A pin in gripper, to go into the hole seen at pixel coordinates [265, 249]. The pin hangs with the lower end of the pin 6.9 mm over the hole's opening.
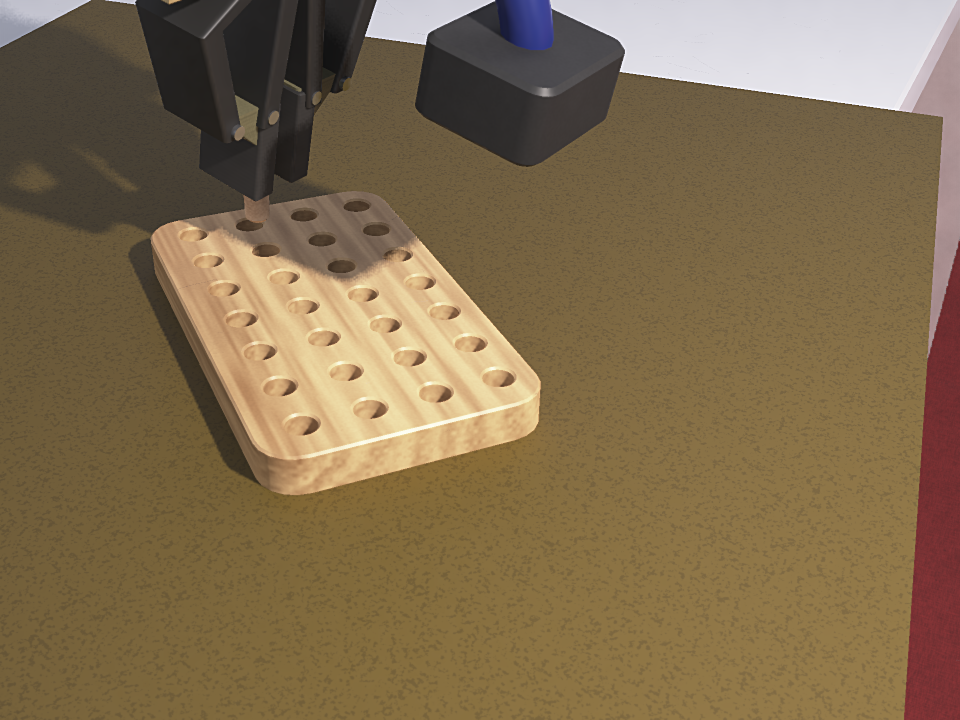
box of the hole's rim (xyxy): [252, 242, 279, 256]
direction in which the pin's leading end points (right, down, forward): [-0.02, 0.83, 0.55]
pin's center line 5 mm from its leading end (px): (257, 205)
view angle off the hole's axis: 62°
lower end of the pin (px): (258, 218)
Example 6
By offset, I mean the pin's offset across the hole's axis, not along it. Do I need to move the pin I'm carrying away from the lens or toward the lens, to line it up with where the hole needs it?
I need to move it toward the lens.
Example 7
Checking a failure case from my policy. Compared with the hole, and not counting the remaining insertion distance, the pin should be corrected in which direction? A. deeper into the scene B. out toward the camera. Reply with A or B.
B
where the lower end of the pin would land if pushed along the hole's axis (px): (259, 236)
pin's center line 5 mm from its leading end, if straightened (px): (257, 205)
